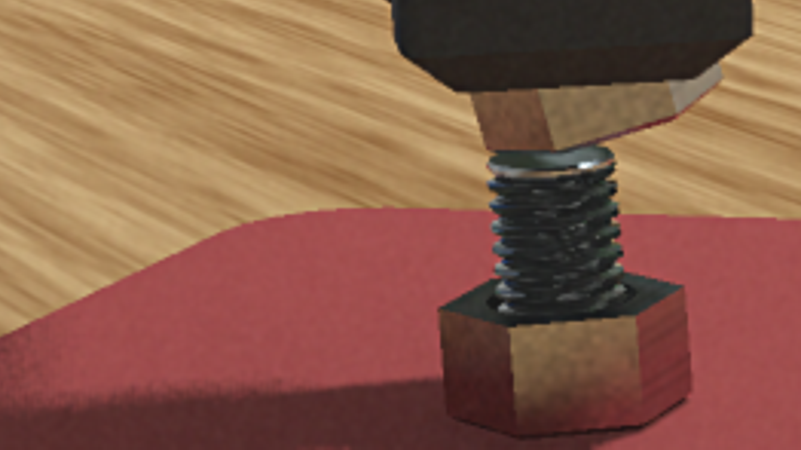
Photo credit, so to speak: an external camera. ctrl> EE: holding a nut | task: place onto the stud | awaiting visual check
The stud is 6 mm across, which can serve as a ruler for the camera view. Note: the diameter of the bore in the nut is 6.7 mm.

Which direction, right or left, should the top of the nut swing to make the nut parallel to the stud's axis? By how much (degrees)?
Right, 12 degrees

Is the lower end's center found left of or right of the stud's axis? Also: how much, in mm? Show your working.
Lower end at (606, 119), stud at (550, 155)
Gap along the axis ≈ 1.2 mm
Pushed straight on, it lands at (608, 146)
Its miss has a component of 59.1 px right
Scale that way ≈ 22.47 px/mm
Offset = 59.1 / 22.47 = 2.6 mm
So: Right, 2.6 mm

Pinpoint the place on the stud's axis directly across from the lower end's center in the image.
(548, 128)
